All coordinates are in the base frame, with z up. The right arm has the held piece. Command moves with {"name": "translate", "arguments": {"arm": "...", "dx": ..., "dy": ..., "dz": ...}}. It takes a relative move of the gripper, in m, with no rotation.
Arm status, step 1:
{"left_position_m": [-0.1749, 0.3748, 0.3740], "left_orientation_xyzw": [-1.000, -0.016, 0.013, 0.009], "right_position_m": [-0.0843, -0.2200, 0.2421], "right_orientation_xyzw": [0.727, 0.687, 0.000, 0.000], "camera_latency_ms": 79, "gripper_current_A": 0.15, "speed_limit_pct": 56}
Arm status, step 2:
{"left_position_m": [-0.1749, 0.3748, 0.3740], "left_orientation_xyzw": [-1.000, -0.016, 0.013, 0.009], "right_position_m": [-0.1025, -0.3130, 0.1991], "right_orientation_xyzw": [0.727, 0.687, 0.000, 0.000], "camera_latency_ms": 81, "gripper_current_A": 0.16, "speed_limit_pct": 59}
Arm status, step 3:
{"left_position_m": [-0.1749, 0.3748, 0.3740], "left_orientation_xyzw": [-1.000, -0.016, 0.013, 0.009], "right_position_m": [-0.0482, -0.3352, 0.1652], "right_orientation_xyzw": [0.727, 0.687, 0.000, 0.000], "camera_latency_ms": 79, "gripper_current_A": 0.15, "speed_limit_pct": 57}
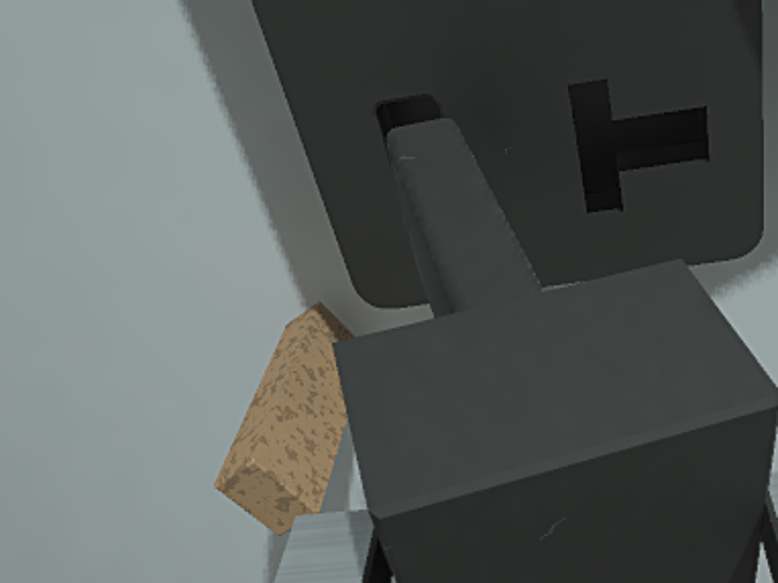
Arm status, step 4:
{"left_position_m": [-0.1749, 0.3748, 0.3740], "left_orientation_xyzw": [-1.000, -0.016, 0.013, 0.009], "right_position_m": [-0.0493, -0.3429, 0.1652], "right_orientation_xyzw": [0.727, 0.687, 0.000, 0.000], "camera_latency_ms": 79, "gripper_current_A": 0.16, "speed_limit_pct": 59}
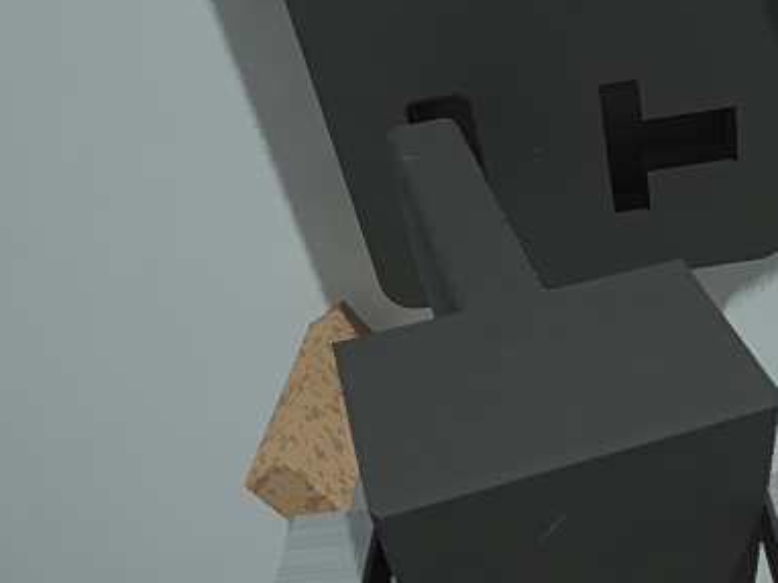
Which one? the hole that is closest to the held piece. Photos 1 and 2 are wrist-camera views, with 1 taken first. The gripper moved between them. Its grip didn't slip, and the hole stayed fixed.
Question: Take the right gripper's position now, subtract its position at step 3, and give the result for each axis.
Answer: [-0.0011, -0.0077, 0.0000]
